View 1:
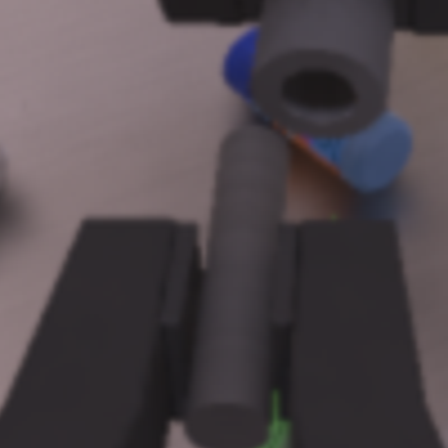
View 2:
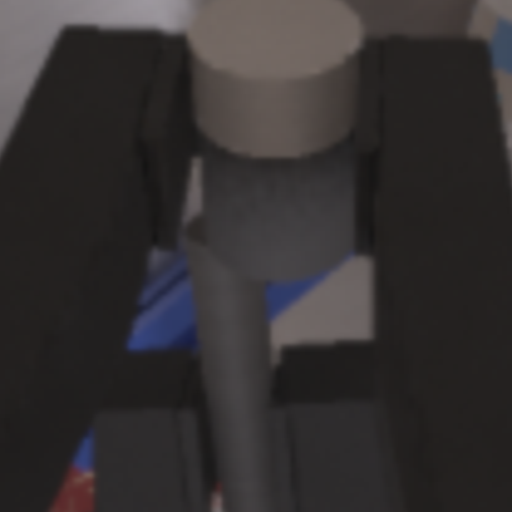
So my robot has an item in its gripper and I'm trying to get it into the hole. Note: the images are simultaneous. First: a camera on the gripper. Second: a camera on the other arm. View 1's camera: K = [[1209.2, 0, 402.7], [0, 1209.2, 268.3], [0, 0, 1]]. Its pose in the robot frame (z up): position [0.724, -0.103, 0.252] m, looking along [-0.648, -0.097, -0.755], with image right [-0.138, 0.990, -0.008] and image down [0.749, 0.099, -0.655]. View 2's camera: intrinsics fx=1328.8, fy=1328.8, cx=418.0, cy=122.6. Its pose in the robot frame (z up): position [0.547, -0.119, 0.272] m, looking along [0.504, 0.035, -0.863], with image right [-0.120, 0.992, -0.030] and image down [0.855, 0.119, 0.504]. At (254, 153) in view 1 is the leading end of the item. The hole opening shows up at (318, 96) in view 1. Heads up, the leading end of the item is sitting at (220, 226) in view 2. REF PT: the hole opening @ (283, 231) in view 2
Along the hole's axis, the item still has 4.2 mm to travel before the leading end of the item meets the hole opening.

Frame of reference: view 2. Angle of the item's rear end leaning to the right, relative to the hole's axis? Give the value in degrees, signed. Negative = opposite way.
3

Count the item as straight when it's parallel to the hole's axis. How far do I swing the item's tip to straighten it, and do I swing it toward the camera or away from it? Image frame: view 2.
11°, toward the camera

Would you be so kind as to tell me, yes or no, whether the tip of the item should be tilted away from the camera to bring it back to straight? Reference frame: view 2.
No

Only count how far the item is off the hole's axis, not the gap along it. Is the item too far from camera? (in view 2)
Yes

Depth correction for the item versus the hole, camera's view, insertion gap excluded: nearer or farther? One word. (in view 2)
nearer

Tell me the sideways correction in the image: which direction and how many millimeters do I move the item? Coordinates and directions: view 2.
Right, 6.2 mm

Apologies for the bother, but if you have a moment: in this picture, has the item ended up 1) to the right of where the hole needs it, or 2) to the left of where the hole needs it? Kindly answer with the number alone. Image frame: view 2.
2
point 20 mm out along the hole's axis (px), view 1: (300, 243)
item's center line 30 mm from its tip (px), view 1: (234, 356)
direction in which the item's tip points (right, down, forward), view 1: [-0.03, -0.71, 0.71]
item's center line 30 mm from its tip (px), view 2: (249, 452)
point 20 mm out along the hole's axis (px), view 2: (288, 369)
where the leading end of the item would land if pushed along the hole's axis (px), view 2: (218, 195)
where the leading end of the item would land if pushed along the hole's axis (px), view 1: (258, 124)

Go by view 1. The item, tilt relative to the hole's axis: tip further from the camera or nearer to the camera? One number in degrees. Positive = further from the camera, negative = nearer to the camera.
11

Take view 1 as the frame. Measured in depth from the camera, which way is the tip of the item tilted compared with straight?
Away from the camera
